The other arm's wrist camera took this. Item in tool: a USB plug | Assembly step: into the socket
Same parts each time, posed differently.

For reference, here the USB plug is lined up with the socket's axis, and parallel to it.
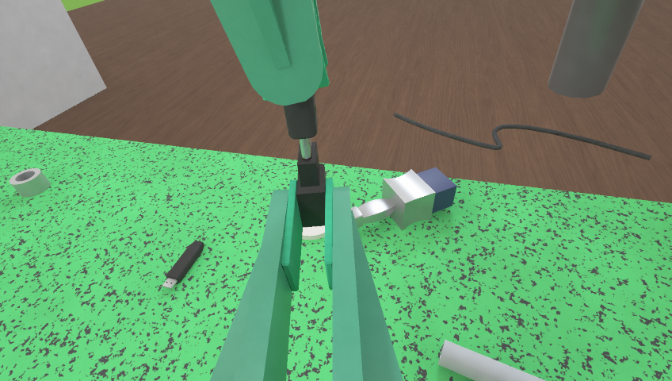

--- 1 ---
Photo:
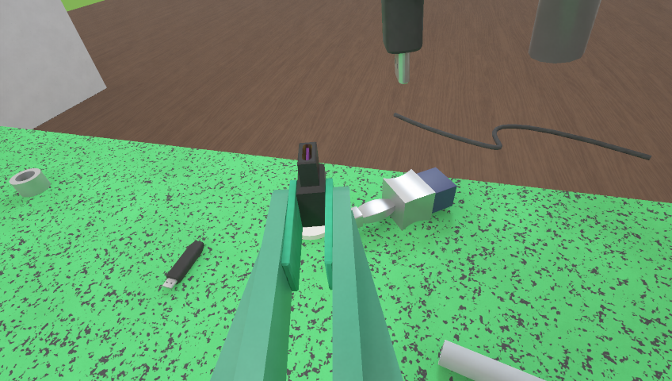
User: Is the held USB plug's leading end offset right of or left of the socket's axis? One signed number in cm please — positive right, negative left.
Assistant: 2.49
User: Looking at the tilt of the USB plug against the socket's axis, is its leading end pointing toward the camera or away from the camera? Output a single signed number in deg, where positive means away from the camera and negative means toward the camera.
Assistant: -1
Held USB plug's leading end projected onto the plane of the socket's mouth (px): (398, 153)
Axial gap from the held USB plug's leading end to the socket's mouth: 2.06 cm

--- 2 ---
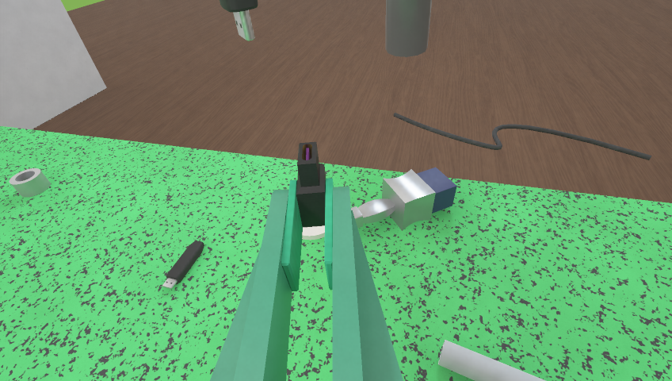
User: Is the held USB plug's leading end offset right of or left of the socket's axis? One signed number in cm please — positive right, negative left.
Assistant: -1.02
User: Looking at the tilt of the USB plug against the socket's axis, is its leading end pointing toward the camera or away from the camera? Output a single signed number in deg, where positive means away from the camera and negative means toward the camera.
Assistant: 1
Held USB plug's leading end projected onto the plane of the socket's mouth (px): (268, 131)
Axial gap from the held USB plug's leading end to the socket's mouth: 2.78 cm

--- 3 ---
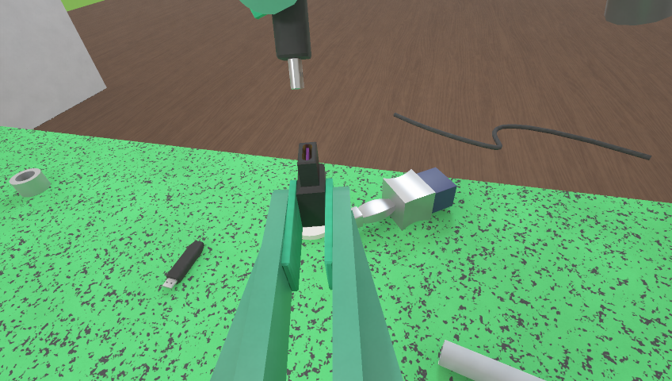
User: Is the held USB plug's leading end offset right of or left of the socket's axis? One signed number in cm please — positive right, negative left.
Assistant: 0.00
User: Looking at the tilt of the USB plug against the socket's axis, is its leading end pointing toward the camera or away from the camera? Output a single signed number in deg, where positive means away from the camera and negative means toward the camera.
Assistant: -21
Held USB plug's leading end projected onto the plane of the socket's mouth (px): (307, 151)
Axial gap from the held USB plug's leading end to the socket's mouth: 1.82 cm
